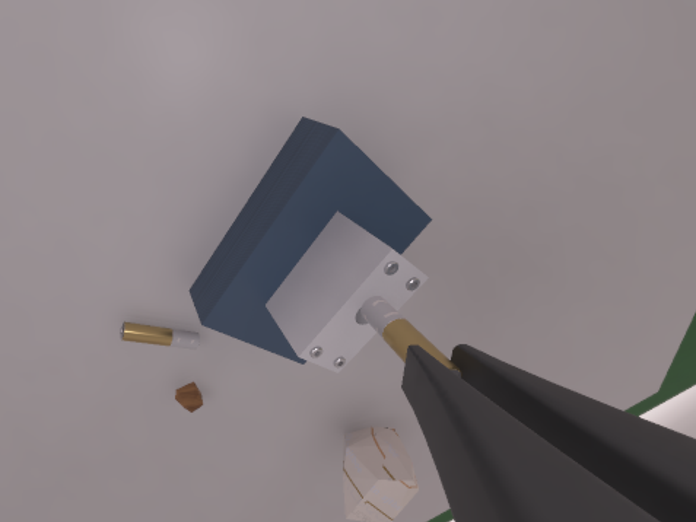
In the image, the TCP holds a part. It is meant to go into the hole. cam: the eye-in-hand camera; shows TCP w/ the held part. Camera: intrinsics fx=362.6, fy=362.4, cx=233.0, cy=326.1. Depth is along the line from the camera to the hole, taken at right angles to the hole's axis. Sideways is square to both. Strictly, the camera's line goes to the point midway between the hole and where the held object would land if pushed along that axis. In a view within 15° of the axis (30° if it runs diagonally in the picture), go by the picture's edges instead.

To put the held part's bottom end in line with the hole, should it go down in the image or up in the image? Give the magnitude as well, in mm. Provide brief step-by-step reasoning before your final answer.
Tip at (372, 306), hole at (368, 313)
Gap along the axis ≈ 1.1 mm
Pushed straight in, it lands at (370, 305)
Its miss has a component of 7.9 px up in the image
Scale that way ≈ 2.6 px/mm
Offset = 7.9 / 2.6 = 3.0 mm
Answer: down, 3.0 mm

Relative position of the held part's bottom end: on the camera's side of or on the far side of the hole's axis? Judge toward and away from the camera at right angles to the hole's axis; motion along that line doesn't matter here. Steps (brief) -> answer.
Tip at (372, 306), hole at (368, 313)
Gap along the axis ≈ 1.1 mm
Pushed straight in, it lands at (370, 305)
Its miss has a component of 4.0 px towards the camera
Scale that way ≈ 1.63 px/mm
Offset = 4.0 / 1.63 = 2.5 mm
Answer: camera's side

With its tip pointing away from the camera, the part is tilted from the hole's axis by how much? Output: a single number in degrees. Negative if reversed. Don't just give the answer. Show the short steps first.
If it were straight, the part would be seen about 50° from end-on
It's seen about 44° from end-on
Its tail end leans 50 - 44 = 6° towards the camera, so its tip points away from the camera
Answer: +6
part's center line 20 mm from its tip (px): (401, 335)
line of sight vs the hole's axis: 50 degrees
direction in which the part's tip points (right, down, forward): [-0.19, -0.55, 0.81]
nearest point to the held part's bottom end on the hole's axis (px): (369, 315)
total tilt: 6 degrees
